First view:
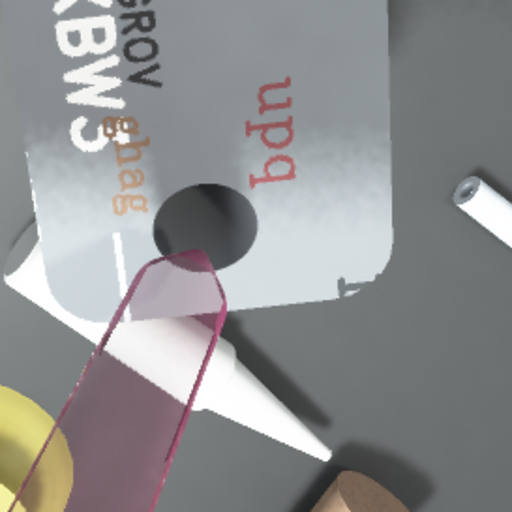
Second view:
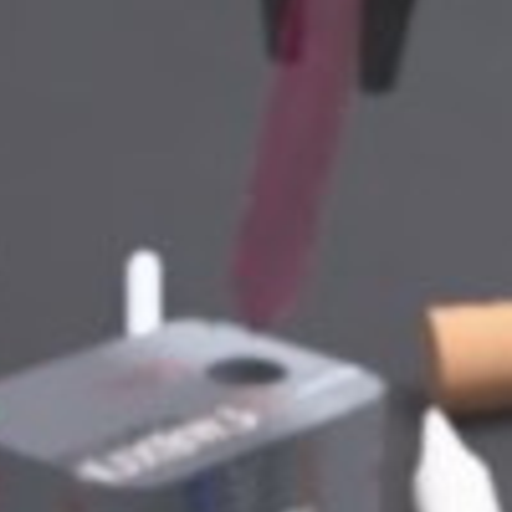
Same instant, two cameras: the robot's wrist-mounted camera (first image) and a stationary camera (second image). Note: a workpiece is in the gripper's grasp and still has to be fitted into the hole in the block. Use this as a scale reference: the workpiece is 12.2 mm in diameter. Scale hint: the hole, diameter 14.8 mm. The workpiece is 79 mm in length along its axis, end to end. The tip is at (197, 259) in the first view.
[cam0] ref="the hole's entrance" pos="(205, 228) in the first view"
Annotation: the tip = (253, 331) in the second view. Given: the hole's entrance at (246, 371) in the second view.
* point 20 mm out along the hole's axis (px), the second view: (251, 262)
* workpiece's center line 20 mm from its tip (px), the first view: (161, 338)
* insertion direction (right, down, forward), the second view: [-0.08, 0.96, 0.28]
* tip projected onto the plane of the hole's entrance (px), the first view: (189, 223)
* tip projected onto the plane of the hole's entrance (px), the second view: (251, 376)

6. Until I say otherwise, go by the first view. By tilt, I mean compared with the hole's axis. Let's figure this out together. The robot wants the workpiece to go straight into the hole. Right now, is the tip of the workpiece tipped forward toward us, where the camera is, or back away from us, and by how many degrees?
Back away from us, 11 degrees.

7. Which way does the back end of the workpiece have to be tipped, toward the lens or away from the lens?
Away from the lens
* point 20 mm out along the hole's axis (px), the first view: (226, 320)
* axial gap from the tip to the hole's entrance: 8.3 mm

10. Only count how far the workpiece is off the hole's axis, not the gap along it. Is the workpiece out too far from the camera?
No

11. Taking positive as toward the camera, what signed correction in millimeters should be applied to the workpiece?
-1.3 mm

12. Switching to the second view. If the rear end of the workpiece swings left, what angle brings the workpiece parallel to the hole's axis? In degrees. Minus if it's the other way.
+8

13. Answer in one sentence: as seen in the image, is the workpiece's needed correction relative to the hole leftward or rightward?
Its needed correction is leftward.

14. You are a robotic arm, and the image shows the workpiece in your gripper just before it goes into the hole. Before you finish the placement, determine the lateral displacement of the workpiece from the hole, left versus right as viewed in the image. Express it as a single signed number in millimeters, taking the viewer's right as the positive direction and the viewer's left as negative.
+0.8 mm
